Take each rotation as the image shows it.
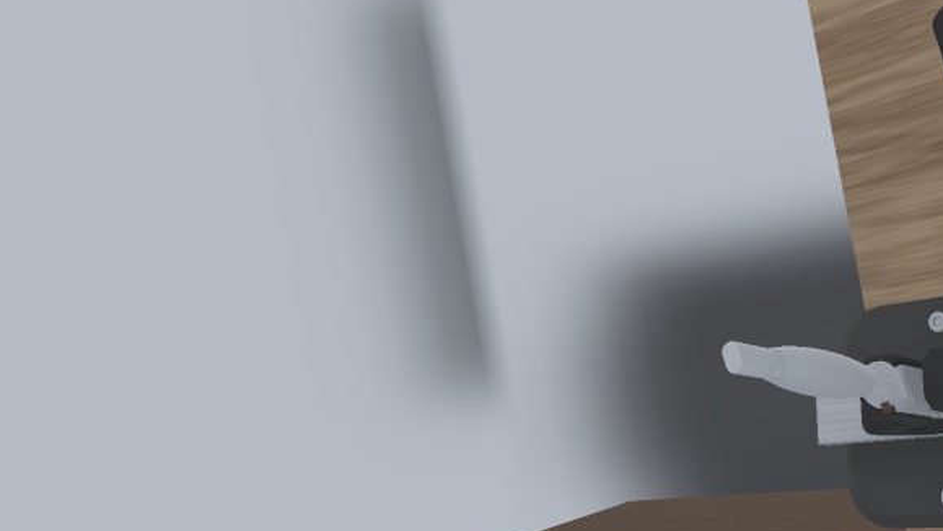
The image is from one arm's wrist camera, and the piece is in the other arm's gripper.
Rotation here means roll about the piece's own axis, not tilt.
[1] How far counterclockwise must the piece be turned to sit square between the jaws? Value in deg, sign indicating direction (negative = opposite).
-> -17
